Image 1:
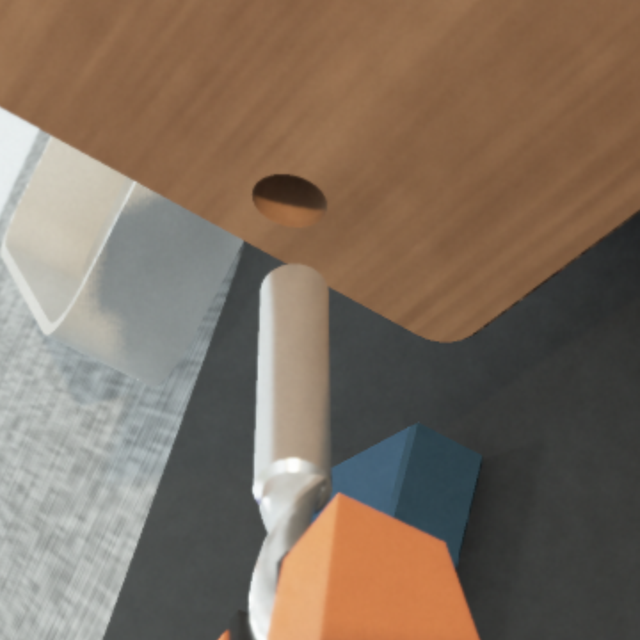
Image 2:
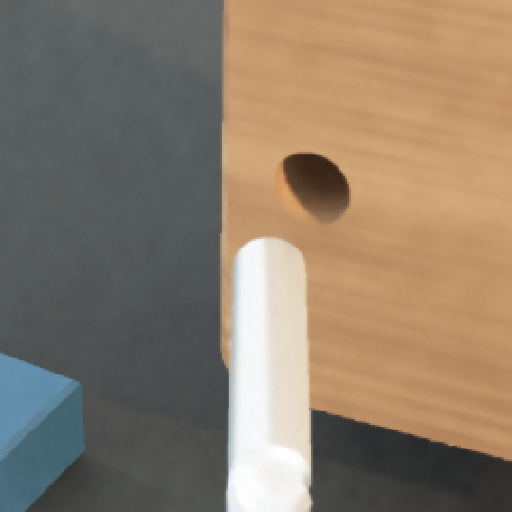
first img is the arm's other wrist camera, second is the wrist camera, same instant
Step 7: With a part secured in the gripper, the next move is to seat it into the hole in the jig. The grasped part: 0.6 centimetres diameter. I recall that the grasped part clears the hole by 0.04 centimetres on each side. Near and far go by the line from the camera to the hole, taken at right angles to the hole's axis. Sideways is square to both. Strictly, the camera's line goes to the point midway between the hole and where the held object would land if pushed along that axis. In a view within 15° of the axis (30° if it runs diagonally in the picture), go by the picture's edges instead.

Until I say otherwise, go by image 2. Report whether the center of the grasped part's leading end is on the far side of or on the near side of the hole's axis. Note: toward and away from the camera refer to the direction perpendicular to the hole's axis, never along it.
Far side
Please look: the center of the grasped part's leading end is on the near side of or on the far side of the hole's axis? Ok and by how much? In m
0.0027 m to the far side
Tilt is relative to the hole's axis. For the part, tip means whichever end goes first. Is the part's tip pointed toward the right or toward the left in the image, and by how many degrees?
Toward the left, 18°
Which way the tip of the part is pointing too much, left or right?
It points too much to the left.
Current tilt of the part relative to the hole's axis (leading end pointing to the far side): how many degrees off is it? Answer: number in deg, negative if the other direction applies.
11
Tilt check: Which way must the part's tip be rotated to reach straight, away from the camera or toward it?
The tip must be rotated 11° toward the camera.
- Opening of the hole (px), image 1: (289, 201)
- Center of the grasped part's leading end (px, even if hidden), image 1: (294, 289)
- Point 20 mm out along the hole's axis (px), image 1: (244, 381)
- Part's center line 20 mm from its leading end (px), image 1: (293, 429)
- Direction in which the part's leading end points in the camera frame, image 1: [0.00, -0.68, 0.73]
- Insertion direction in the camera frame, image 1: [0.18, -0.86, 0.47]
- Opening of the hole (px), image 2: (311, 189)
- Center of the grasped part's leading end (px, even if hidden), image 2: (269, 265)
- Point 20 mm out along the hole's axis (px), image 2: (222, 316)
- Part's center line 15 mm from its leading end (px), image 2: (269, 373)
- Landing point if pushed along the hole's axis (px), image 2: (303, 215)
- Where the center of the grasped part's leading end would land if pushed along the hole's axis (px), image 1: (311, 218)
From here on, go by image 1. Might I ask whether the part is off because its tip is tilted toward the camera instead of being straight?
No
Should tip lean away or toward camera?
toward
